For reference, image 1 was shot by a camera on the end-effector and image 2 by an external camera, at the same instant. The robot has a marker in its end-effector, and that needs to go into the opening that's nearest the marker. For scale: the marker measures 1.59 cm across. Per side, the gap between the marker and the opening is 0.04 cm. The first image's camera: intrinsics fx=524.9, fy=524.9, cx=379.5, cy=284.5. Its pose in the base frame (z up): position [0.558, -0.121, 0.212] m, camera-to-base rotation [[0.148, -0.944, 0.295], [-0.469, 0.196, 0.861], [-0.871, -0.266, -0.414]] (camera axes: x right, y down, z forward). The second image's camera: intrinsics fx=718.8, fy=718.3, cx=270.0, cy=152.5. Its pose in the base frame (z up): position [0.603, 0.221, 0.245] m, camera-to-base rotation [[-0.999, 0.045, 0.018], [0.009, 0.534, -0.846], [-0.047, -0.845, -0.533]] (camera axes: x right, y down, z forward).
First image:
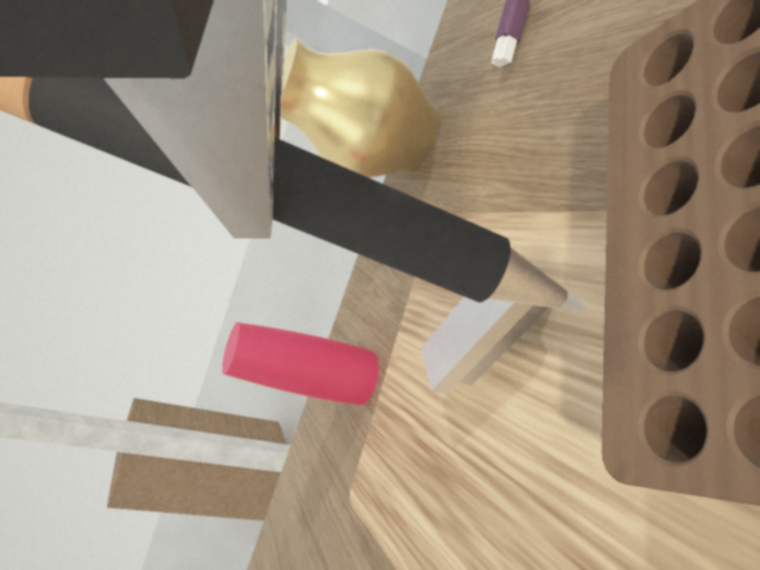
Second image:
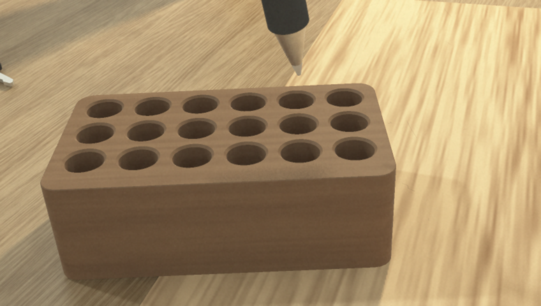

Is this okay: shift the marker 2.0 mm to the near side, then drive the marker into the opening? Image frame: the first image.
Not yet. That move goes the wrong way. Swing the marker's back end 3.2 degrees toward the bottom of the picture and 13.6 degrees to the near side, pivoting on its leading end. Shift the marker 2.0 mm to the far side. Then slide it straight in.
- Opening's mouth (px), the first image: [669, 339]
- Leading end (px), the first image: [583, 308]
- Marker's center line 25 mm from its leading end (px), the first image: [490, 269]
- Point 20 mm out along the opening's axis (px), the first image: [618, 321]
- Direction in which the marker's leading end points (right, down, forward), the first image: [0.91, 0.36, 0.19]
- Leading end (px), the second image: [299, 74]
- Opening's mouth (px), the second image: [300, 150]
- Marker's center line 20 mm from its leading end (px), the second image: [290, 32]
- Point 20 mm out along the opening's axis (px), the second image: [299, 108]
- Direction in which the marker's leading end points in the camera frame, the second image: [0.19, 0.71, 0.68]
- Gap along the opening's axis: 34.3 mm
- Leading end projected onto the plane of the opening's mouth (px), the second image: [301, 148]
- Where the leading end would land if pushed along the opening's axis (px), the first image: [676, 340]
